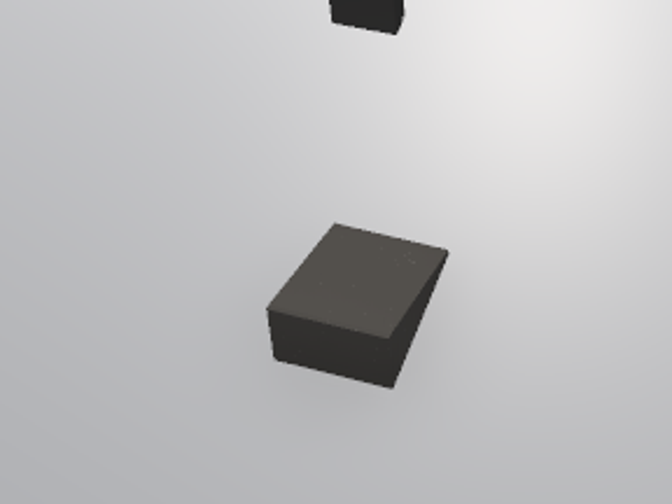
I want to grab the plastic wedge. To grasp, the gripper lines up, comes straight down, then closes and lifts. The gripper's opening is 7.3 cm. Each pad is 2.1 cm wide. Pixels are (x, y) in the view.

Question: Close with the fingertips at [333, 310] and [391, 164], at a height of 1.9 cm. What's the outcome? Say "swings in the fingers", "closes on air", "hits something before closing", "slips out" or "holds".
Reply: hits something before closing
